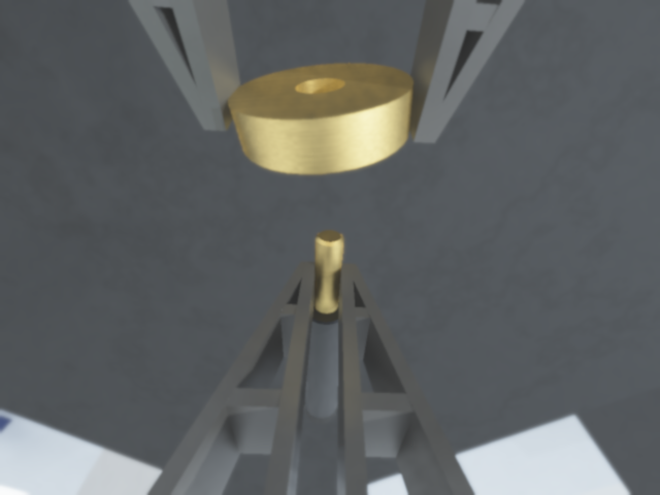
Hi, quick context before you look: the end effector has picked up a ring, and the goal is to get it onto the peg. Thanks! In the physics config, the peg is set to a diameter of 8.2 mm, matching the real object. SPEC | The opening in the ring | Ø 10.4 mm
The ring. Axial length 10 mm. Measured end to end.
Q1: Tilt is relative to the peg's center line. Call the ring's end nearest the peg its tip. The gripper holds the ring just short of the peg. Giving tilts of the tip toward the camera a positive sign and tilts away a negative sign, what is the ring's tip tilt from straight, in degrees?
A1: -9°

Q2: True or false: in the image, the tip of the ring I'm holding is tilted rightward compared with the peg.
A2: True

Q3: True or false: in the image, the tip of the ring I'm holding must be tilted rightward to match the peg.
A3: False

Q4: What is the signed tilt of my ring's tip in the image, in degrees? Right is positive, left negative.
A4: 8°

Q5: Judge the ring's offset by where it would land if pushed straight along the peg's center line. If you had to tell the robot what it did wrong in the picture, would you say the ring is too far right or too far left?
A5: I'd say it's too far left.

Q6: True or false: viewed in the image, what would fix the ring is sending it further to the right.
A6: True

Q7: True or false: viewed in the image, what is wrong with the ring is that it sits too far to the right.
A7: False
